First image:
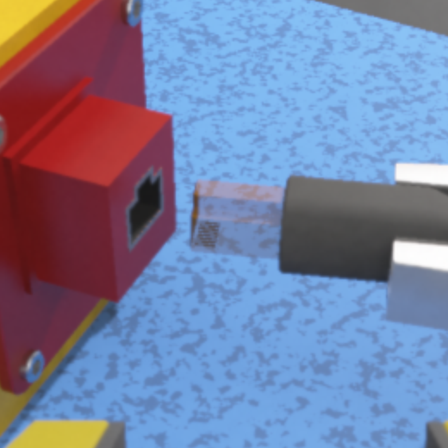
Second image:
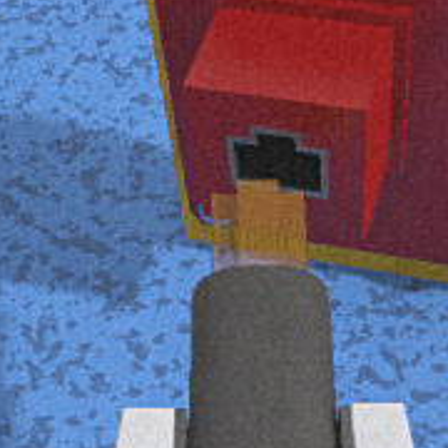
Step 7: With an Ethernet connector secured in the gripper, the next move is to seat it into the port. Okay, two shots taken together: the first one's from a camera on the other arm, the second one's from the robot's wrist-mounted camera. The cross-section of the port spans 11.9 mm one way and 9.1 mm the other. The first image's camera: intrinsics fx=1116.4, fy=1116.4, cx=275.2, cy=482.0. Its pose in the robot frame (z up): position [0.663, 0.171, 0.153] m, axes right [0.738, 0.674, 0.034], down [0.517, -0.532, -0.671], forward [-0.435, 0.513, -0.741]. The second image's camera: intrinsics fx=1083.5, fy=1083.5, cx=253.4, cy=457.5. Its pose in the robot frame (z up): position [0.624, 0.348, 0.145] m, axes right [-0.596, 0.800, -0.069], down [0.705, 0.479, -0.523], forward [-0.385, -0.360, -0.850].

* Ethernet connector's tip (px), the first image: (194, 215)
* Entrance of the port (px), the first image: (145, 209)
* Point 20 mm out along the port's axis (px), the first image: (252, 238)
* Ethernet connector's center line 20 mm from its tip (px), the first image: (312, 226)
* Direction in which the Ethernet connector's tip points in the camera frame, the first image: [-1.00, -0.10, 0.02]
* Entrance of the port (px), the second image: (277, 167)
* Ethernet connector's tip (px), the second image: (258, 210)
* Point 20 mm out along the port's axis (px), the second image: (235, 278)
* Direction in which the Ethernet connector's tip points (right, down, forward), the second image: [-0.01, -0.86, 0.51]
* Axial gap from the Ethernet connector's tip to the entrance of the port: 9 mm
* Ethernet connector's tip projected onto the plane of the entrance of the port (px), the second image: (277, 159)
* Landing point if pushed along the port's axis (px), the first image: (144, 202)
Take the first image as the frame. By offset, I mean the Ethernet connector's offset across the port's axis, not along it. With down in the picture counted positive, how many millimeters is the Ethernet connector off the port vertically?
-1 mm
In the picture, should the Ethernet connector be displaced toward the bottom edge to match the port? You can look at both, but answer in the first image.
Yes
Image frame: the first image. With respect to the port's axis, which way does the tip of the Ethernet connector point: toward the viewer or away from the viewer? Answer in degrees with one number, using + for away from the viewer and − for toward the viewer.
-14
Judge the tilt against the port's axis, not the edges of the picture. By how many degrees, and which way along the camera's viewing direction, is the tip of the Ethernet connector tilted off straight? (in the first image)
14° toward the camera
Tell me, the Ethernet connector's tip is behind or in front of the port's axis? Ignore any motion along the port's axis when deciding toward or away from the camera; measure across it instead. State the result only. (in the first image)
In front
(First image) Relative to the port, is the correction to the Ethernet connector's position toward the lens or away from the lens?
Away from the lens
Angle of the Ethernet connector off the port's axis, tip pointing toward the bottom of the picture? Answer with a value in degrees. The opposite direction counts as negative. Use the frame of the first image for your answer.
9
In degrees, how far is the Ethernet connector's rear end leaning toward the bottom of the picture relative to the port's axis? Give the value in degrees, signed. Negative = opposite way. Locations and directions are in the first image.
-9
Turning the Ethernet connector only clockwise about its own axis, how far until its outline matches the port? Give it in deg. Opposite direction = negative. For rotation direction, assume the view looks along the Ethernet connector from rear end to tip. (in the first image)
-3
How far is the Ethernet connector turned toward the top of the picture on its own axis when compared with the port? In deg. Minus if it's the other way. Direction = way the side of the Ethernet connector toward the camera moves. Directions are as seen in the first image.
3
